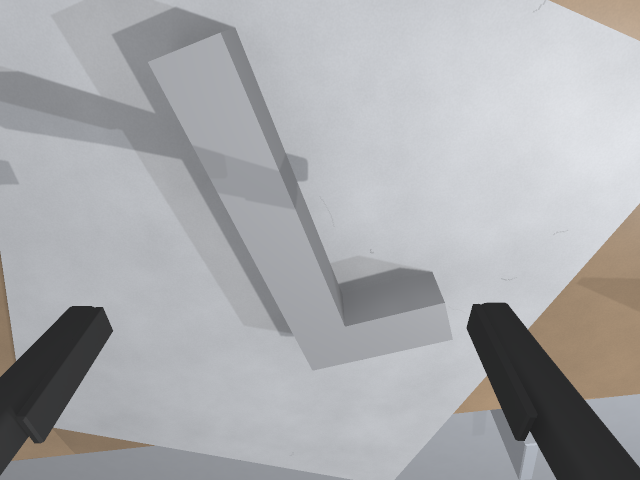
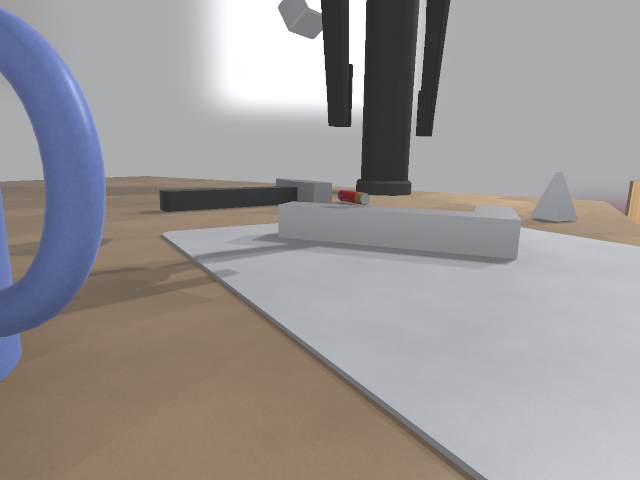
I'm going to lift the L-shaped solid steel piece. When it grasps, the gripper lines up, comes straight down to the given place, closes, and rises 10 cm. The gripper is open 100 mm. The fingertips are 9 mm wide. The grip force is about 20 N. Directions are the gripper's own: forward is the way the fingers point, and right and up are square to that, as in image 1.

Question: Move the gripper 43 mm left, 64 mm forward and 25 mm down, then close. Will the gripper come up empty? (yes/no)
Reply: yes

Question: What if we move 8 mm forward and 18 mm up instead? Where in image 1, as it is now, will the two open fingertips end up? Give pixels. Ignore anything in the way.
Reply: (102, 247) and (472, 243)

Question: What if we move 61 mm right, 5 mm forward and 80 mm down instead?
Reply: (328, 452) and (578, 451)
